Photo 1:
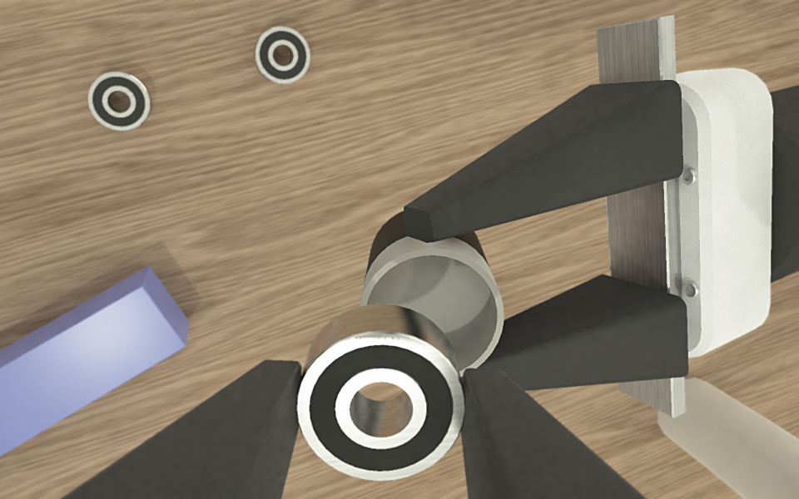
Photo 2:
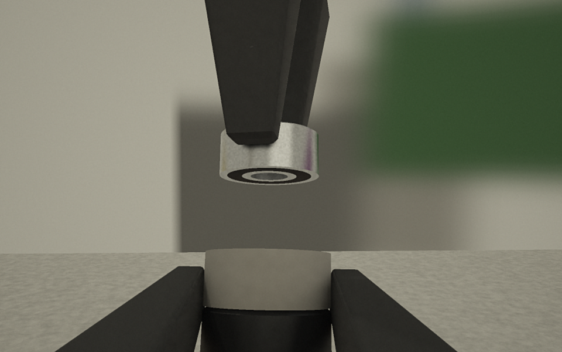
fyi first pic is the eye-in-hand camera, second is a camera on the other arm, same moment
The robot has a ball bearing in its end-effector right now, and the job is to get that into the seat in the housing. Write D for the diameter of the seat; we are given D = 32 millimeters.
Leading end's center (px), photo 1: [381, 375]
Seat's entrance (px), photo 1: [431, 318]
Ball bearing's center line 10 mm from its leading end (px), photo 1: [381, 400]
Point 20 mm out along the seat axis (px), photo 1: [434, 355]
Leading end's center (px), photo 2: [269, 176]
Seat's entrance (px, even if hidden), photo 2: [268, 252]
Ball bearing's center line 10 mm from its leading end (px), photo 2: [269, 146]
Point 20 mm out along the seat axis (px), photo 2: [269, 183]
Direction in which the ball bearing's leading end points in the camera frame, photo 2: [-0.01, 0.98, -0.19]
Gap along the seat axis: 24.8 mm
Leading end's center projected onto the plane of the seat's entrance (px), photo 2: [267, 255]
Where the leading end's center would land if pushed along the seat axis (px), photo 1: [385, 326]

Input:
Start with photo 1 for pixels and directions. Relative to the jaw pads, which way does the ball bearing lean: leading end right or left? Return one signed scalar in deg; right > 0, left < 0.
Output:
-2

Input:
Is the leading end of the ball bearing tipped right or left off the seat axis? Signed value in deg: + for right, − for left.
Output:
-2

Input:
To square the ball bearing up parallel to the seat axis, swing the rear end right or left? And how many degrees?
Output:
Left, 2°

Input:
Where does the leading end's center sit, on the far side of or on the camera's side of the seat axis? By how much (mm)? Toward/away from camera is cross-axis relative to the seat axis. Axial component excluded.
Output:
Far side, 2.2 mm

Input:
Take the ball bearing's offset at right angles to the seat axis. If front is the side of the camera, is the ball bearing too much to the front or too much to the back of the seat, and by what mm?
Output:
Too much to the back, 2.2 mm.
